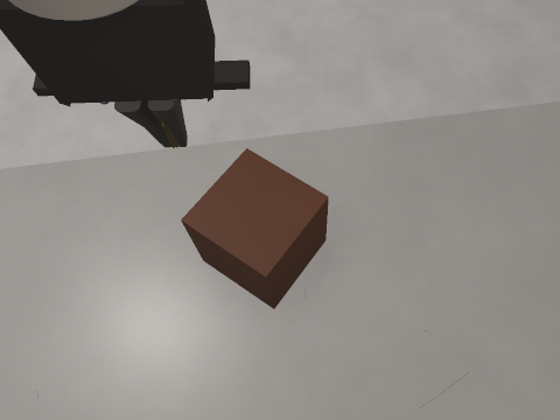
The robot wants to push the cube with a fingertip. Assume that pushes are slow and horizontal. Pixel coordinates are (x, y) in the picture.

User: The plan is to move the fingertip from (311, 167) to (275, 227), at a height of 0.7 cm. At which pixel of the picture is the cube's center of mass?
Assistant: (260, 231)

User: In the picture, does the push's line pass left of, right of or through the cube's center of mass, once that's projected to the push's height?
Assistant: Through it

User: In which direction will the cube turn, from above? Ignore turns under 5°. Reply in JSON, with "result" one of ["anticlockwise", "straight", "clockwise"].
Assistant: {"result": "straight"}
